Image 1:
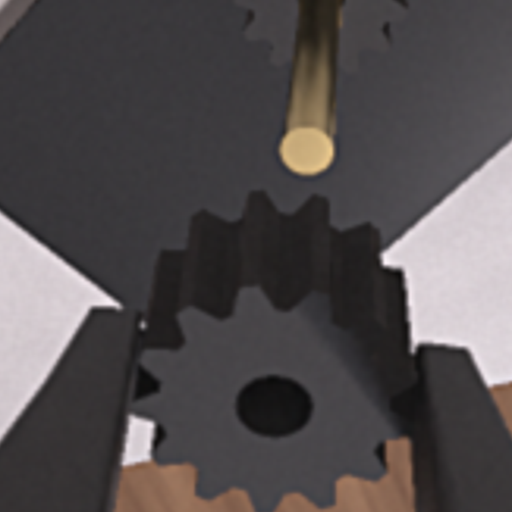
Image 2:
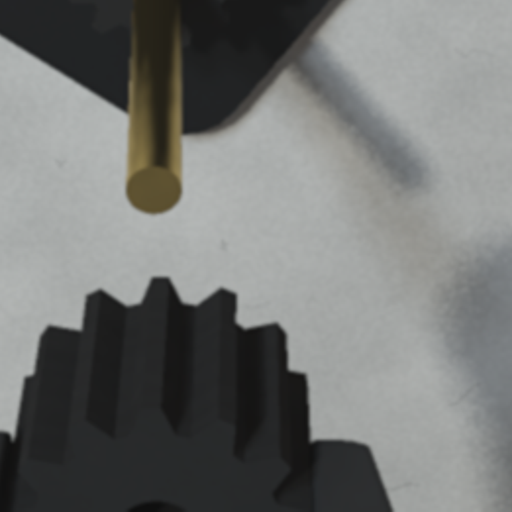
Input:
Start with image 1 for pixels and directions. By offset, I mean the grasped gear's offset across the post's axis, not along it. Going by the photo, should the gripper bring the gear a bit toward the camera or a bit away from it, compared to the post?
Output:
A bit toward the camera, 0.7 mm.

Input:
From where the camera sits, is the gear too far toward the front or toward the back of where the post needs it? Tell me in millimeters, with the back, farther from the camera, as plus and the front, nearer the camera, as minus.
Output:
+0.7 mm

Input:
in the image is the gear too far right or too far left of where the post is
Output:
too far left

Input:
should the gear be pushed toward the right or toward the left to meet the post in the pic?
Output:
toward the right

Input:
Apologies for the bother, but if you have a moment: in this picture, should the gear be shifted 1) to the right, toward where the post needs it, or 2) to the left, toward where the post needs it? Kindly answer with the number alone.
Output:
1

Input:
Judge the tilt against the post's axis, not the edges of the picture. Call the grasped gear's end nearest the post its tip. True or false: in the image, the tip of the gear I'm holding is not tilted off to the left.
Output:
False

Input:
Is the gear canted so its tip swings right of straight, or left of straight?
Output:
Left
